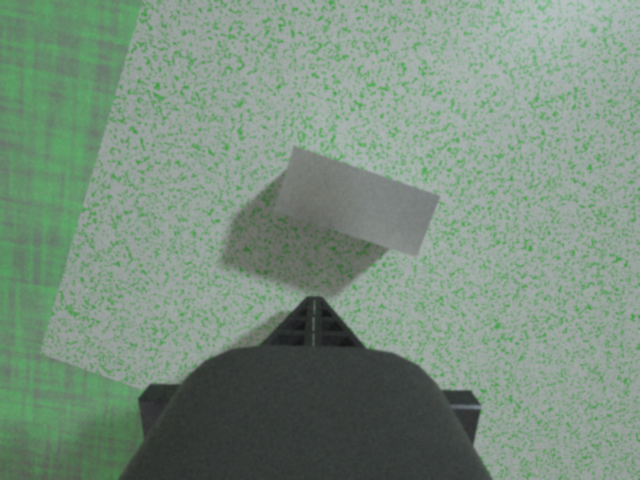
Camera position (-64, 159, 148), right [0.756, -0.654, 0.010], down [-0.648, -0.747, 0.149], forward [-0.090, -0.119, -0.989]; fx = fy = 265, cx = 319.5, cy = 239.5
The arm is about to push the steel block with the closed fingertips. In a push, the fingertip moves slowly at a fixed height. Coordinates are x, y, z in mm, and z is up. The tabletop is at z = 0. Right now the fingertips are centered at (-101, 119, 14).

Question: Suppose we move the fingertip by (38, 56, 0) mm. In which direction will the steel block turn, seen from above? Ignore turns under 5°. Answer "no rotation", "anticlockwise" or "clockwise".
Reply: clockwise

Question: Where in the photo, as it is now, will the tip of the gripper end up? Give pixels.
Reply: (298, 175)

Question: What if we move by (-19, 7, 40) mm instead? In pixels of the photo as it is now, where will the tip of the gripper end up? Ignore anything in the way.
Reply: (262, 363)

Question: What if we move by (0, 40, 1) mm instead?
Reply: (262, 250)

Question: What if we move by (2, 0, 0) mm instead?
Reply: (317, 302)

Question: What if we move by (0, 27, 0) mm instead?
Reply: (279, 267)
